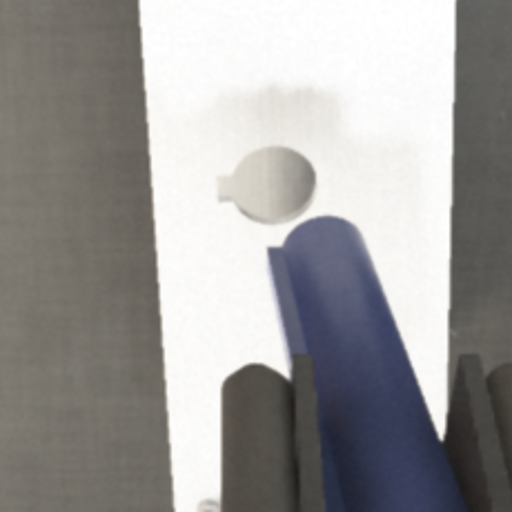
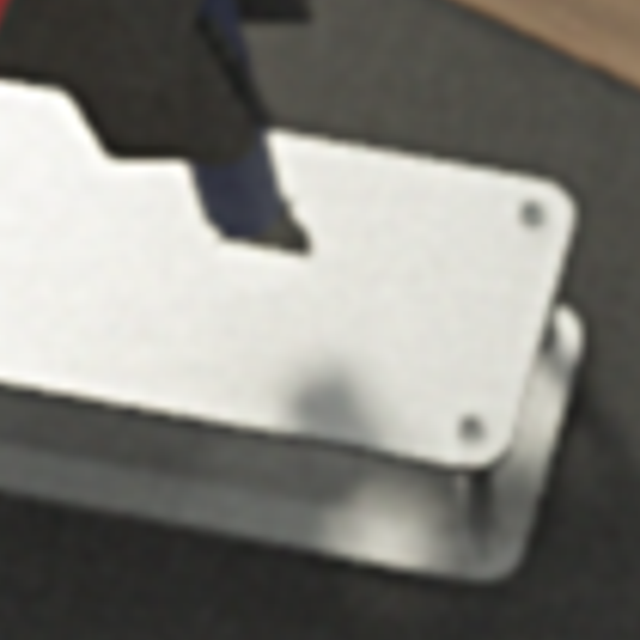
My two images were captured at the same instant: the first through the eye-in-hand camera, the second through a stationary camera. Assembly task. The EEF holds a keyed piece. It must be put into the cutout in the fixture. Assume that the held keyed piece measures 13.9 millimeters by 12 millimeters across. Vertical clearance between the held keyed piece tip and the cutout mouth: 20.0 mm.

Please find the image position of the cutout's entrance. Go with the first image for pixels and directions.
x=273, y=186
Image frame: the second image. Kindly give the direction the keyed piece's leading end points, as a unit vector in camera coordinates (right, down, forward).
[0.08, 0.51, 0.85]
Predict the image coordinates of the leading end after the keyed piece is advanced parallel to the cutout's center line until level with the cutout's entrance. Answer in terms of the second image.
x=255, y=279
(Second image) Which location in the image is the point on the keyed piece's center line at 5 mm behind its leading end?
x=235, y=181
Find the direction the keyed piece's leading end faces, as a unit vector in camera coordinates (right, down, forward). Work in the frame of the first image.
[-0.08, -0.32, 0.94]
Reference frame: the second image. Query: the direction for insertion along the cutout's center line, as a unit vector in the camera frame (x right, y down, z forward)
[0.03, 0.54, 0.84]
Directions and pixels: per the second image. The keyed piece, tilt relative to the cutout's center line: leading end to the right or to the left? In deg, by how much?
3.0 degrees right
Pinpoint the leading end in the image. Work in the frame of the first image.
x=323, y=253
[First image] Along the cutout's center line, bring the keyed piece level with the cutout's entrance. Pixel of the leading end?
x=307, y=183
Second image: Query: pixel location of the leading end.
x=241, y=201
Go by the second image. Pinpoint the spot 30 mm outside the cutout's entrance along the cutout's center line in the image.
x=243, y=128
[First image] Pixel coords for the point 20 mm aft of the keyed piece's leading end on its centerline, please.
x=352, y=349
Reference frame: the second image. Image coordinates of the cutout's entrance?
x=264, y=248
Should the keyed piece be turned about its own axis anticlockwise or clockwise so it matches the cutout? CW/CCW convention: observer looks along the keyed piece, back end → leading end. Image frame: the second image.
Anticlockwise
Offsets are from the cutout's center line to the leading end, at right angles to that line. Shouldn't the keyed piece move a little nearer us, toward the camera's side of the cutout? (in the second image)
No
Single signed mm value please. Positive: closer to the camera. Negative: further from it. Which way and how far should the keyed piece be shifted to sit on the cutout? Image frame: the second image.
-4.7
